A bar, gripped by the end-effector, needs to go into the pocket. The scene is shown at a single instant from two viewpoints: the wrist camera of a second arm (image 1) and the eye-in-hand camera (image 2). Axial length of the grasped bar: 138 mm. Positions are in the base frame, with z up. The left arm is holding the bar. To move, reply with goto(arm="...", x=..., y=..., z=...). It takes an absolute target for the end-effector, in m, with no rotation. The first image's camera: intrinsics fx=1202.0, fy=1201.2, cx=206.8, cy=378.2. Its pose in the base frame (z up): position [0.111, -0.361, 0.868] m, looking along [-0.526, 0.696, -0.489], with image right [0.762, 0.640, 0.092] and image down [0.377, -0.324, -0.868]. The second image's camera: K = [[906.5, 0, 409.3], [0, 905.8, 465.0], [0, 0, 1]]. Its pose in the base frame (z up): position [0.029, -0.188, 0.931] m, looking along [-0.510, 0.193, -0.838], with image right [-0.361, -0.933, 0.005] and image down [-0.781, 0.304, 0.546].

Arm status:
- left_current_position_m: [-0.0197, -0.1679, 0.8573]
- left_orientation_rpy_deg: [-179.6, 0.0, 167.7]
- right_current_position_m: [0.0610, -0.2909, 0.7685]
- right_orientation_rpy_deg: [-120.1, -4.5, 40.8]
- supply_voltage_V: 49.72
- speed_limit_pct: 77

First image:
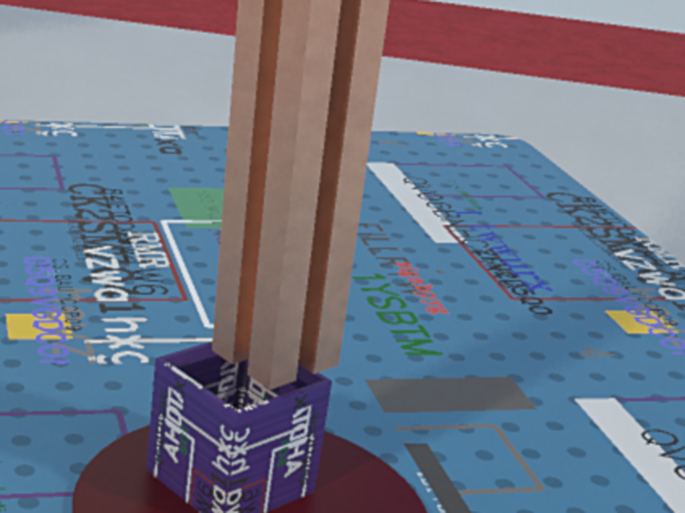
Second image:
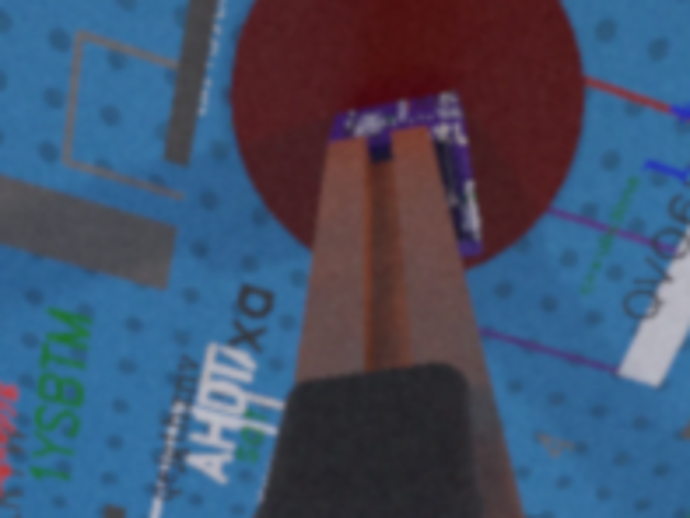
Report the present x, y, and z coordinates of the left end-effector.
[-0.0197, -0.1679, 0.8573]
